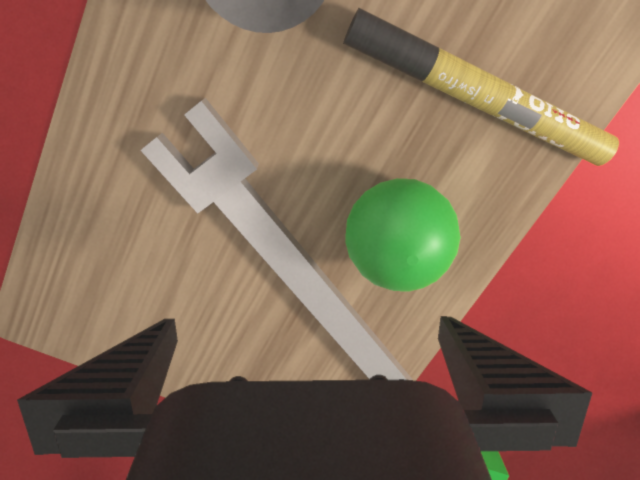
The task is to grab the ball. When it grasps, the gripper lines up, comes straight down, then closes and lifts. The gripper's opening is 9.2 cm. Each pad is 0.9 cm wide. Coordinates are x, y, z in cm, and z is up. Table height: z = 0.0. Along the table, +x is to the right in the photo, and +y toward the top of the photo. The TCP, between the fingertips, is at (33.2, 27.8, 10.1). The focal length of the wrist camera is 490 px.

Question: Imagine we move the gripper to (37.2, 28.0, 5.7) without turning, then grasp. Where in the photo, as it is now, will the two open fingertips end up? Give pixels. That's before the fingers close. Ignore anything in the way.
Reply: (295, 266) and (506, 265)

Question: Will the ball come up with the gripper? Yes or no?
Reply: No
